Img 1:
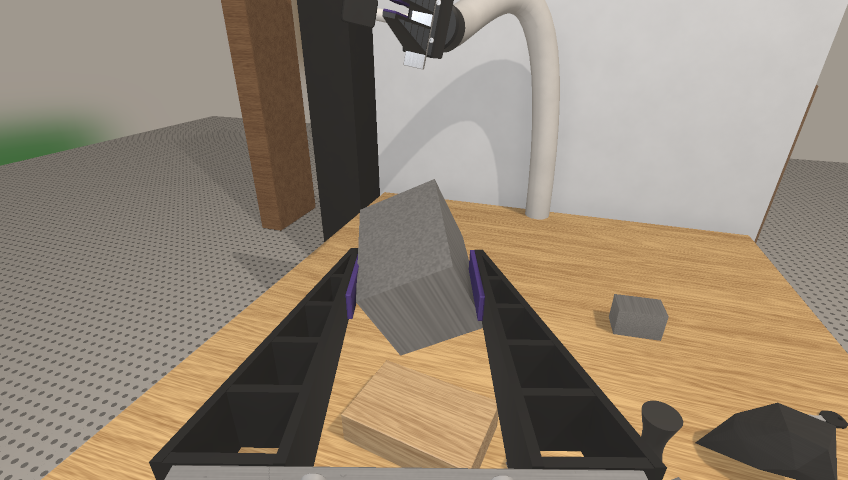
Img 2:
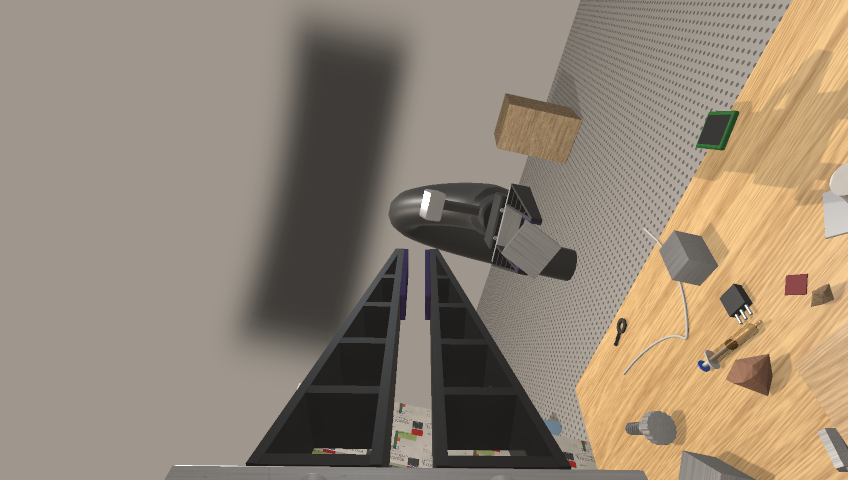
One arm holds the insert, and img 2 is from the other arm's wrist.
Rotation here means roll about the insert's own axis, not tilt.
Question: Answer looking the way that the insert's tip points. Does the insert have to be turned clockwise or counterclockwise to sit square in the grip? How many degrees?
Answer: 24.1° clockwise
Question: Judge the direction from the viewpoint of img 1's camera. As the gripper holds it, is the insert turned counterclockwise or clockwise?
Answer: Counterclockwise
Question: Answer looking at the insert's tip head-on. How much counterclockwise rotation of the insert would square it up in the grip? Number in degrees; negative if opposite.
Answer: +24.1
